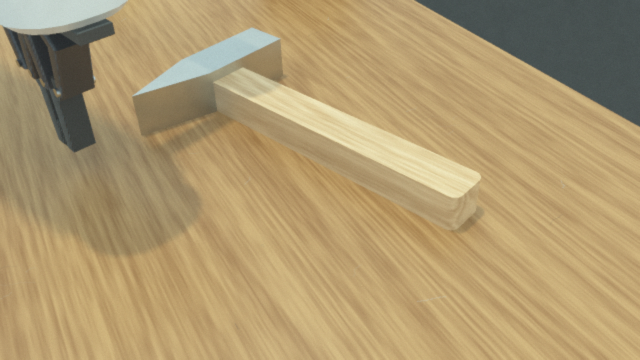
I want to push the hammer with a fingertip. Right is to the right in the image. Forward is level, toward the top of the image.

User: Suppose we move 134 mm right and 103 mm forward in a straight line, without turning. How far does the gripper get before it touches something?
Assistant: About 34 mm
